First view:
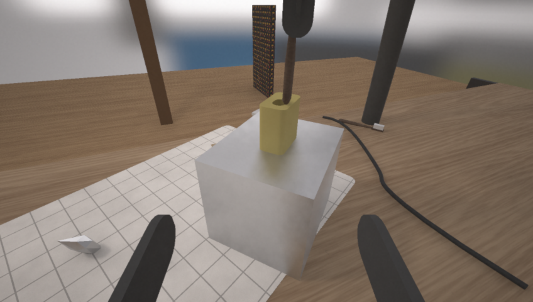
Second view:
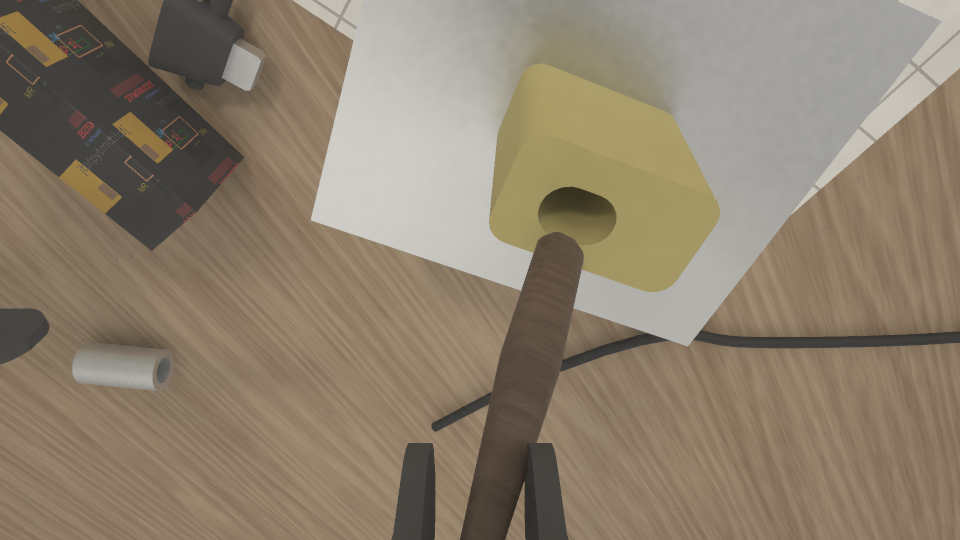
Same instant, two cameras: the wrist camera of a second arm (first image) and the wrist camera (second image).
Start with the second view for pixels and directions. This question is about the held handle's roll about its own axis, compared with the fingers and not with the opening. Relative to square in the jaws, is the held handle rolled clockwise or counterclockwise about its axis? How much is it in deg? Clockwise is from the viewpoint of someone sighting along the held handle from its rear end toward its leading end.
21 degrees clockwise
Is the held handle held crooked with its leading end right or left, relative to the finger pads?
Right
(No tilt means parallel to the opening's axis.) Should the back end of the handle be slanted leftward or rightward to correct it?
It should be slanted rightward.
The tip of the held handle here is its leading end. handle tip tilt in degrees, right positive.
11
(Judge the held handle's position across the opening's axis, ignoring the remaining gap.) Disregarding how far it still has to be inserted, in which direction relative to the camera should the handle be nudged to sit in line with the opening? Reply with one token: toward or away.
toward
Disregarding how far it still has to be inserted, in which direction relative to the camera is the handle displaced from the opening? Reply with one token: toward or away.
away
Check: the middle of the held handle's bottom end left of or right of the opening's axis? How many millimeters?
3.7 mm left
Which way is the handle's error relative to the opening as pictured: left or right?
Left
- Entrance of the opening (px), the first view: (280, 102)
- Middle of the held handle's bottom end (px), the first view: (286, 102)
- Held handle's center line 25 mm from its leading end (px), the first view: (288, 77)
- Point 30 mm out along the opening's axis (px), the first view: (281, 69)
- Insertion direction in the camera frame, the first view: [-0.02, 0.84, 0.54]
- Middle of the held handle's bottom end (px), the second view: (562, 241)
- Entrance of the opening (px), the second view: (577, 216)
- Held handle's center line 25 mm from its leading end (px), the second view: (543, 313)
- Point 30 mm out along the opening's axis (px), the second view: (588, 303)
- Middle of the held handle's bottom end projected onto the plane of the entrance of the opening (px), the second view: (562, 240)
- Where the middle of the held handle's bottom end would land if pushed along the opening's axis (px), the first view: (286, 103)
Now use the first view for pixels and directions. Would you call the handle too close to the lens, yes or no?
Yes
